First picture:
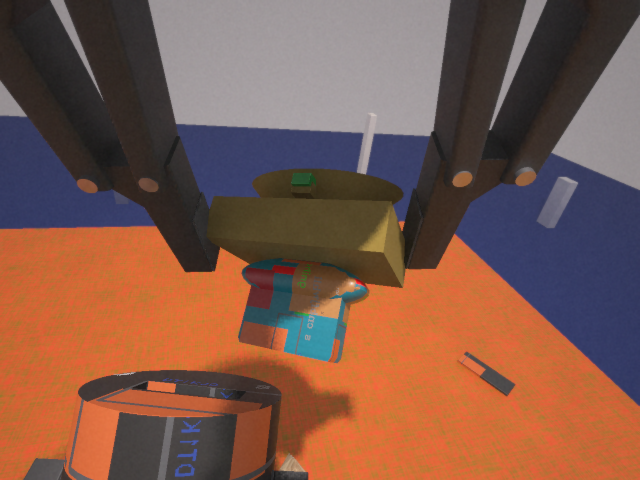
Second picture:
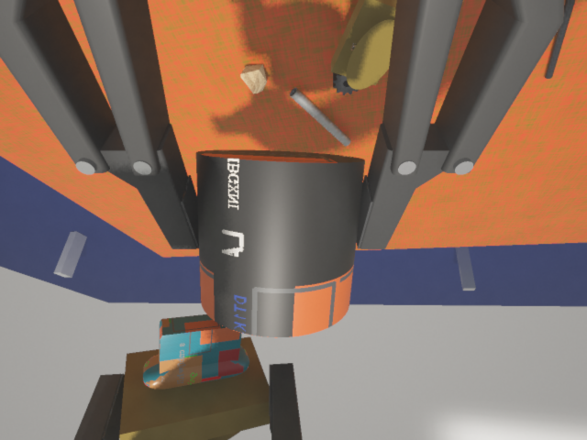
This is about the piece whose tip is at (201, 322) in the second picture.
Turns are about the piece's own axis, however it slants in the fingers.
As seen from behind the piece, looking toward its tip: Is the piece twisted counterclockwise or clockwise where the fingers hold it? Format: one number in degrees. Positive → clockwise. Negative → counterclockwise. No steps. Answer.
20
